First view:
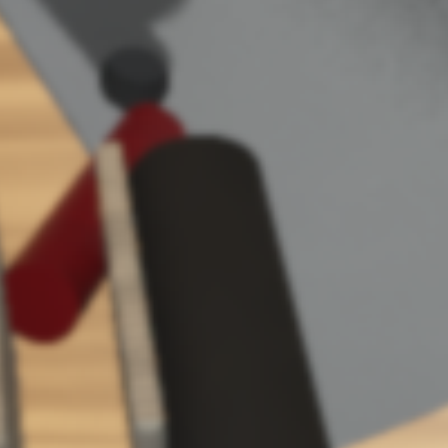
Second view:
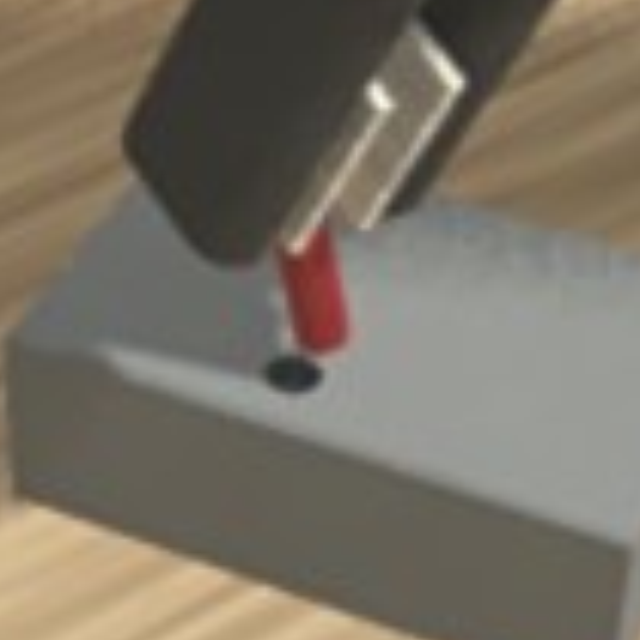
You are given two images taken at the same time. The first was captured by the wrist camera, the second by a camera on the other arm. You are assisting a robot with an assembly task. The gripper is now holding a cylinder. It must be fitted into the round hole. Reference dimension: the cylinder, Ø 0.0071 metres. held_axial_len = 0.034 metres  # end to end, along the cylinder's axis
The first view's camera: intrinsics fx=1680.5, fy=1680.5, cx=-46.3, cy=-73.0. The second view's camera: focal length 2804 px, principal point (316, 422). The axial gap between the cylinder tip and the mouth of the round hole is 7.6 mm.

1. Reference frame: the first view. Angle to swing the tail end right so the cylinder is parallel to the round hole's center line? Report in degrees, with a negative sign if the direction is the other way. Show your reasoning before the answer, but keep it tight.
Tip at (151, 137)
30 mm back along its center line: (53, 280)
If it were straight, that would be at (125, 298)
The difference has a component of 74.2 px left
At about 12.51 px/mm, that's 74.2 / 12.51 = 5.9 mm
Its tail end leans asin(5.9 / 30) = 11° that way, so its tip points right
So: 11
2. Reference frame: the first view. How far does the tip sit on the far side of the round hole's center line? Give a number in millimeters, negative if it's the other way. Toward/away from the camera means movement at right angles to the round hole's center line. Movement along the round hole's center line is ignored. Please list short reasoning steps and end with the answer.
The first view: tip at (151, 137), round hole at (134, 80)
The second view: tip at (322, 334), round hole at (292, 374)
Let g be the gap along the axis, d the offset away from the first view's camera, and s the offset to the right in the first view
s ≈ 2.7 mm
In the first view it looks 5.1 mm out along the axis: 0.4 g + 0.91 d - 0.02 s = 5.1
In the second view it looks 5.1 mm out along the axis: 0.74 g - 0.6 d + 0.3 s = 5.1
Solving: g = 7.7 mm, d = 2.3 mm
So: 2.3
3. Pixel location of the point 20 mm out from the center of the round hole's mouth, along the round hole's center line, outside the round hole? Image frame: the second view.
(297, 249)
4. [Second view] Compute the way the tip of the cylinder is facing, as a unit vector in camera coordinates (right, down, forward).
[0.15, 0.66, 0.74]
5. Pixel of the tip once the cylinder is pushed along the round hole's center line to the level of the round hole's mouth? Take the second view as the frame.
(320, 380)
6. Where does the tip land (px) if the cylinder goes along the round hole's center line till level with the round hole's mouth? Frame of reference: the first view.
(157, 105)
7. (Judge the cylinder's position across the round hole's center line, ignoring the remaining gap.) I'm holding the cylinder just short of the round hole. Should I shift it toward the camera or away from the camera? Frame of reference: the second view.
I should shift it away from the camera.
